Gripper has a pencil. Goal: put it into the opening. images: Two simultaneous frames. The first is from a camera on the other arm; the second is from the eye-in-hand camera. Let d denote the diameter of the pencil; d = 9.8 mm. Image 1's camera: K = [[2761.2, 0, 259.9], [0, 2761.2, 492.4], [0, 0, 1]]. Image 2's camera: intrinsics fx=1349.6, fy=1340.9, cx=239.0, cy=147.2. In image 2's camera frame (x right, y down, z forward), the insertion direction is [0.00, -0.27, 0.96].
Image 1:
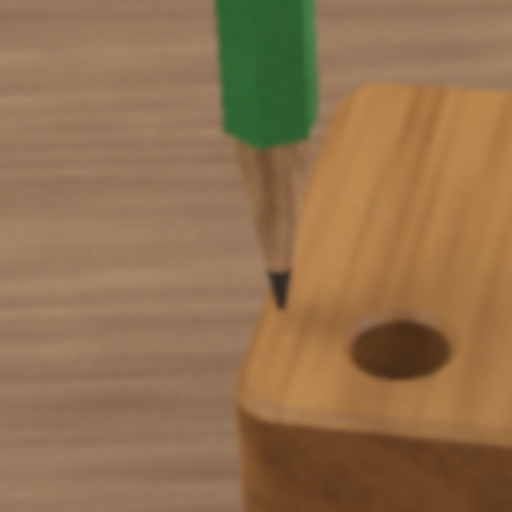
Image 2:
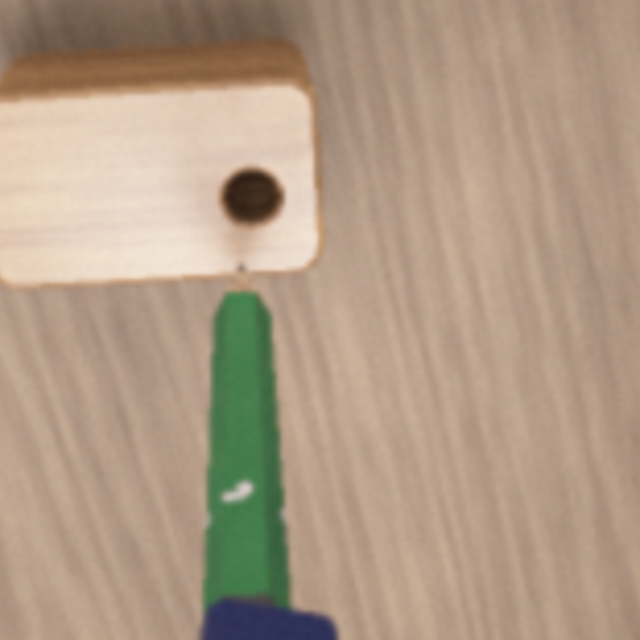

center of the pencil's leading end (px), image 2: [241, 267]
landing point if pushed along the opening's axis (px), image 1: [281, 316]
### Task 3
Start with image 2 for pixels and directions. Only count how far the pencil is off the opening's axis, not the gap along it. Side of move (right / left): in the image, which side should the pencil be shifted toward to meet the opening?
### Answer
Right
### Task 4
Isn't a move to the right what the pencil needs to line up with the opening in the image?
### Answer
Yes
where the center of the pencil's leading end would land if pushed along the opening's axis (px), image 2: [241, 264]
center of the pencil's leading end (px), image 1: [281, 307]
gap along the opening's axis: 1.1 mm
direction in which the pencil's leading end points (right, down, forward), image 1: [0.05, 0.76, 0.65]
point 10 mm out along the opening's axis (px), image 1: [399, 263]
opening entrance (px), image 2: [251, 197]
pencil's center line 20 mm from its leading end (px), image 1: [272, 143]
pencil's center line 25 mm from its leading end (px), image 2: [242, 321]
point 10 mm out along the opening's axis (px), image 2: [252, 215]
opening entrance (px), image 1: [400, 343]
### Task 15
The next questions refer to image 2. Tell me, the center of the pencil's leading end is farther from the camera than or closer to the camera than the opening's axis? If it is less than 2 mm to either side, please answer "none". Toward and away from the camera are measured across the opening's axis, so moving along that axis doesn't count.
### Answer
farther
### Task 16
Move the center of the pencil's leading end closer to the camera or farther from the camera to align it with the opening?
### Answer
closer
